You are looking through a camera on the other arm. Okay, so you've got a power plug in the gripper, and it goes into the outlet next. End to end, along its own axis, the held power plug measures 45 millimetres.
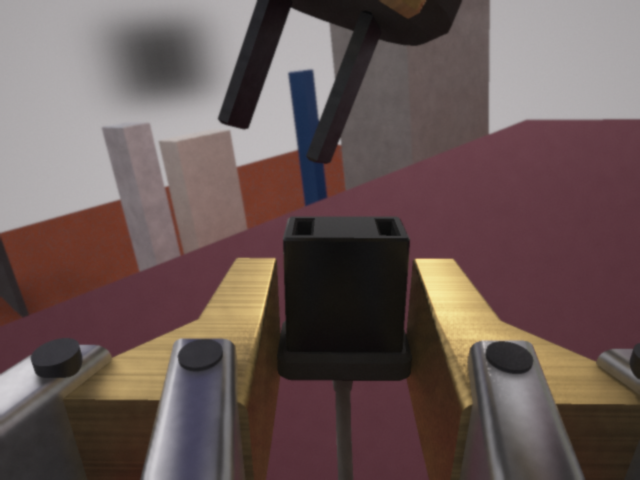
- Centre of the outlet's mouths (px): x=345, y=226
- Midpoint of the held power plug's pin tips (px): x=274, y=143
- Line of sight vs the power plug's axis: 86°
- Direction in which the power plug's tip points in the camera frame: [-0.36, 0.91, 0.21]
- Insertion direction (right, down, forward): [0.00, 0.94, 0.35]
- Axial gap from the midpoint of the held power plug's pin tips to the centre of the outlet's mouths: 14 mm
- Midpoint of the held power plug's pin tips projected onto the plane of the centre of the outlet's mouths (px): x=278, y=242

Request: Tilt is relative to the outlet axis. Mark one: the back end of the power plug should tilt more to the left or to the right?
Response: left

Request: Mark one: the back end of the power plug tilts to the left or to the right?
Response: right

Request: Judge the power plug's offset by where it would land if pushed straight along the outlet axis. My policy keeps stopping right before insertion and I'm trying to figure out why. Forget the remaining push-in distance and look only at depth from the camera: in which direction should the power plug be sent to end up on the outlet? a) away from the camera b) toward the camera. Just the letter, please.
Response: a

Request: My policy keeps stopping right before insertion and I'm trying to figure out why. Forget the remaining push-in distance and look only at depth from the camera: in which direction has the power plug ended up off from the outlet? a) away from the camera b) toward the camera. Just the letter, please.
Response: b

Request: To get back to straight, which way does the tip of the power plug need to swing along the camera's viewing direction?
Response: Away from the camera

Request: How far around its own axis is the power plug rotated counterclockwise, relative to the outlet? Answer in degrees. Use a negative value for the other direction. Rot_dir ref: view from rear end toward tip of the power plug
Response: -18

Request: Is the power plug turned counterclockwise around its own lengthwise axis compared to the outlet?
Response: No
